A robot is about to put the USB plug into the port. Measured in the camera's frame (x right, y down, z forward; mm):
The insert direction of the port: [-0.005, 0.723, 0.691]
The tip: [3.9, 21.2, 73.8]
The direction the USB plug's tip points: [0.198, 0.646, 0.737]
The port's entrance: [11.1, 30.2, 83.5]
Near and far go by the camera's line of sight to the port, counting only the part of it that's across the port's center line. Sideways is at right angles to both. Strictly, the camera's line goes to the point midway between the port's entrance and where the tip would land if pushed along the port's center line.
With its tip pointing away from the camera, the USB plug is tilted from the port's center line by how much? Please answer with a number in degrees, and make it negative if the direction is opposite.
7
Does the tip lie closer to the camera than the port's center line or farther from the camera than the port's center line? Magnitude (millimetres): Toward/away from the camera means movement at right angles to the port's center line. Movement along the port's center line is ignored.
2.3 mm closer
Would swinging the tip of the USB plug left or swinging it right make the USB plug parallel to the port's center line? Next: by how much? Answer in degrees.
10° left
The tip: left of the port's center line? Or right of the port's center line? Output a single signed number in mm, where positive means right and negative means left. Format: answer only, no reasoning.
-7.0
